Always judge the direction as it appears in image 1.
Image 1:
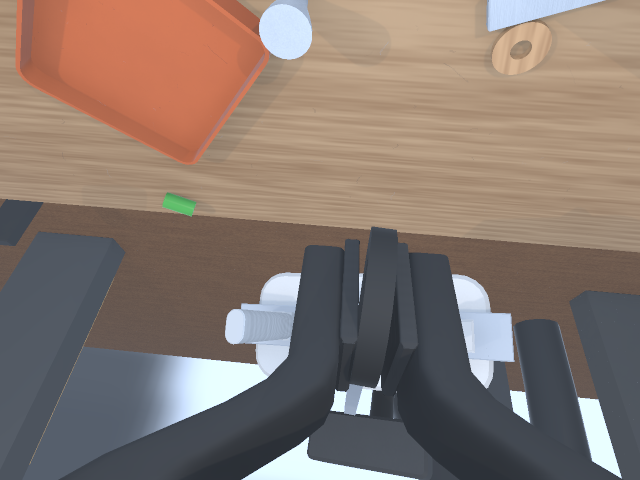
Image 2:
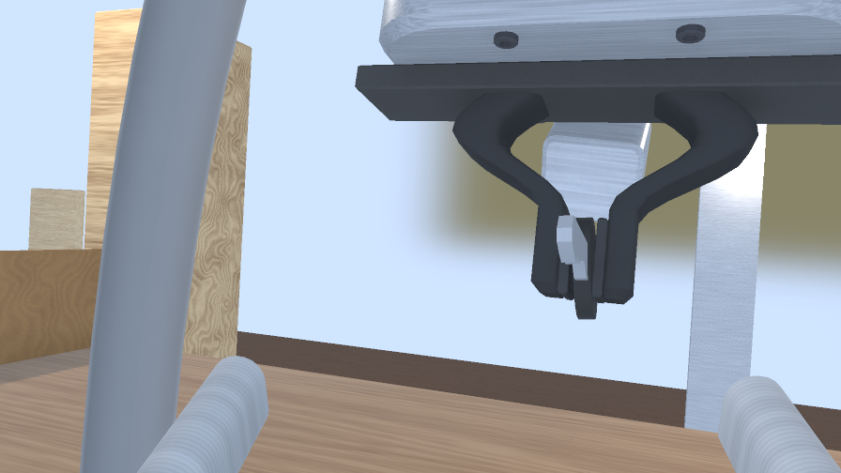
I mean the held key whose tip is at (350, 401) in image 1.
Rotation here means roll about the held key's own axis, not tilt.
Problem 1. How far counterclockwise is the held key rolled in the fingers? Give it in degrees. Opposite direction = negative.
-5
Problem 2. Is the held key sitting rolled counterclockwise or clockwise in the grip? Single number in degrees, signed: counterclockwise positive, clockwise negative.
-5
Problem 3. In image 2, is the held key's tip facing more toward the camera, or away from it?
toward
